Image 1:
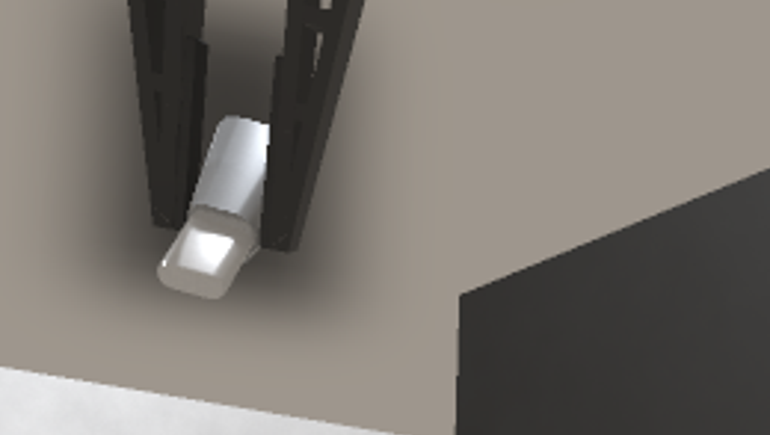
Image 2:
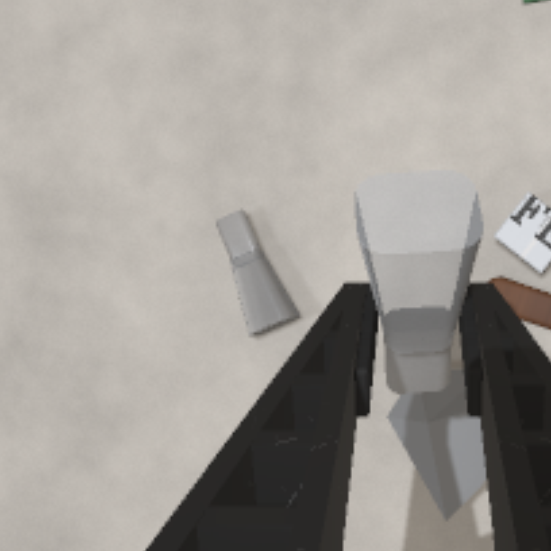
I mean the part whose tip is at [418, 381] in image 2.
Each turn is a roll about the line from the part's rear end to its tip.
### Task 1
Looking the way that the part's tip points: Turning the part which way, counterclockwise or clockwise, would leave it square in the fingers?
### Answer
Clockwise

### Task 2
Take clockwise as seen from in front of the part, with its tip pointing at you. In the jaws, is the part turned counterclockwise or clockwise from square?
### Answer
Clockwise

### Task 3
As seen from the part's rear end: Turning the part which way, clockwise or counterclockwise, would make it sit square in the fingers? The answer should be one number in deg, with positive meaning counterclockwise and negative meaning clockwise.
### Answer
-5.2
